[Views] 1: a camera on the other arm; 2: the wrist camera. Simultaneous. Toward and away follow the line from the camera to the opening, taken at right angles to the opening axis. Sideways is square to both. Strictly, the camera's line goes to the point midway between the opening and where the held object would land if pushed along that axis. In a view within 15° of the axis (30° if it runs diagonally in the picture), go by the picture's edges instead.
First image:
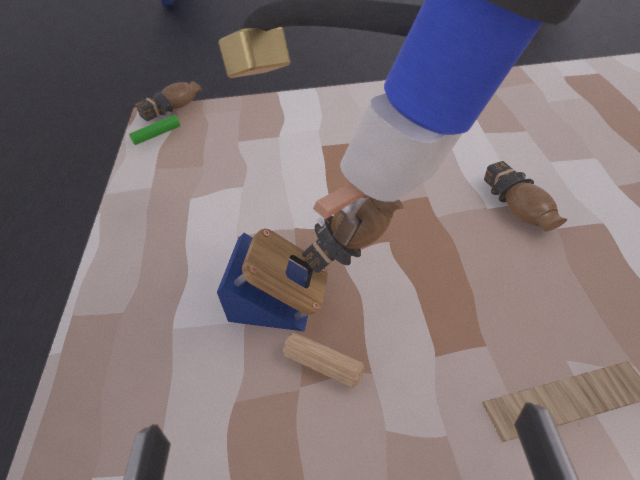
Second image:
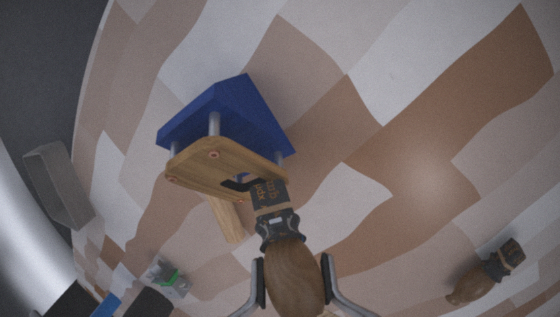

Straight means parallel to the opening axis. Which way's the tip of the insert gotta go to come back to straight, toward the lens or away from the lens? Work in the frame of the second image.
Toward

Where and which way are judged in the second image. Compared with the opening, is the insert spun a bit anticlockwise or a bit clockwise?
clockwise

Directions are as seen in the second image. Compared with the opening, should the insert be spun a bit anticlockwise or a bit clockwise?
anticlockwise

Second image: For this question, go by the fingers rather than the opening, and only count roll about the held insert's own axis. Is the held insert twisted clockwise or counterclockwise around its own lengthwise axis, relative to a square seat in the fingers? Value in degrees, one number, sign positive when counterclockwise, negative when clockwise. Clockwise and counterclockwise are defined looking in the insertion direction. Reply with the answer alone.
2

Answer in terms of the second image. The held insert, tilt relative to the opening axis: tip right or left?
Left

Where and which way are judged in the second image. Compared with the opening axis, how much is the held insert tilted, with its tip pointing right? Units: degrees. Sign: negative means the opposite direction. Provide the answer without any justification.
-7

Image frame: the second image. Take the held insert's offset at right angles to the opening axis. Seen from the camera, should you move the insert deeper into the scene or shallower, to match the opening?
Deeper

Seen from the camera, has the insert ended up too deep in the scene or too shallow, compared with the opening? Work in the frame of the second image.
Too shallow

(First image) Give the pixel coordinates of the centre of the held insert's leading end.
(314, 259)

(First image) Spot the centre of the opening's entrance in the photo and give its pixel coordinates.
(299, 271)

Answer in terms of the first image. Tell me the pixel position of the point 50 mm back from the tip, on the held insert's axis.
(364, 217)

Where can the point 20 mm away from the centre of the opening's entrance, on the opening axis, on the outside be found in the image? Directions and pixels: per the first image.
(317, 259)

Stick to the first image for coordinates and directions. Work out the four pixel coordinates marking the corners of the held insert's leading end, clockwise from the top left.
(300, 254), (312, 246), (327, 264), (316, 273)

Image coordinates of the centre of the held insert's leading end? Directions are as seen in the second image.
(268, 189)

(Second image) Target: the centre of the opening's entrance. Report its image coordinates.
(243, 183)

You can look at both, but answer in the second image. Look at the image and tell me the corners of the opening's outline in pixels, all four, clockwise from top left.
(216, 184), (244, 170), (270, 182), (242, 193)

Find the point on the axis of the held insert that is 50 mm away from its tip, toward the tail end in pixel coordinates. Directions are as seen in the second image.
(295, 287)

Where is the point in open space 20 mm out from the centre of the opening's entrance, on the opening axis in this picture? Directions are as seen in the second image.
(246, 220)

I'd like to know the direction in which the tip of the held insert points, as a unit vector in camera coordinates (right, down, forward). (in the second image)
[-0.26, -0.80, 0.55]

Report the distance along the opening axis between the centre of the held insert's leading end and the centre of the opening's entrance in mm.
5.8 mm

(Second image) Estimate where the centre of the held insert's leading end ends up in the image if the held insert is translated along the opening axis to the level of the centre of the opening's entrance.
(266, 179)

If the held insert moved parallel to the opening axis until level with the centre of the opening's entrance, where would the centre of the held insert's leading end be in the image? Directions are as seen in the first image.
(309, 263)
